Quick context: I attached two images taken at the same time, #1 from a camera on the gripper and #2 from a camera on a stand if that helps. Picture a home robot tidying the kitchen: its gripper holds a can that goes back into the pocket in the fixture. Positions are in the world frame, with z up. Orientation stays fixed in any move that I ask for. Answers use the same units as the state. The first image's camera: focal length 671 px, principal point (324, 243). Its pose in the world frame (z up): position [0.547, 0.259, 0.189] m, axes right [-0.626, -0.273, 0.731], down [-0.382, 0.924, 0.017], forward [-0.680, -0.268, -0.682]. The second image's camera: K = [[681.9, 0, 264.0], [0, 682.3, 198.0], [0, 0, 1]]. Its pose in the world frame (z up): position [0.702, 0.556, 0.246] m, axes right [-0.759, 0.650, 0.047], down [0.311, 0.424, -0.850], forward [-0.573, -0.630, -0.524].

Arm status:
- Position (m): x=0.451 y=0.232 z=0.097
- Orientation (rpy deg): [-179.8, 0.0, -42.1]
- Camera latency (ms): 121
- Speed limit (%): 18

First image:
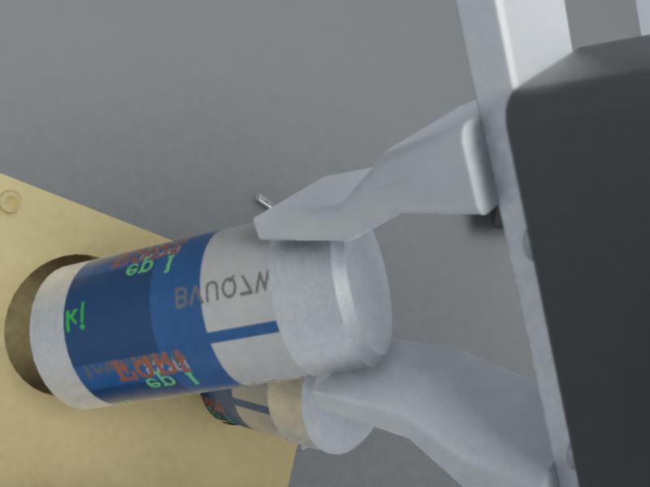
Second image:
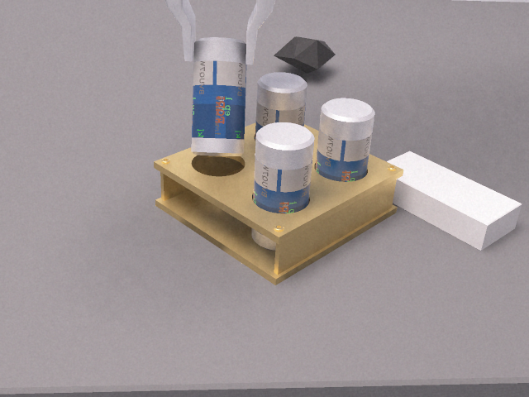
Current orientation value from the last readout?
[-179.8, 0.0, -42.1]
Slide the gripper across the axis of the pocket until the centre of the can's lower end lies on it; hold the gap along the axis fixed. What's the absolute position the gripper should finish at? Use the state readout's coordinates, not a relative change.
x=0.448 y=0.229 z=0.097
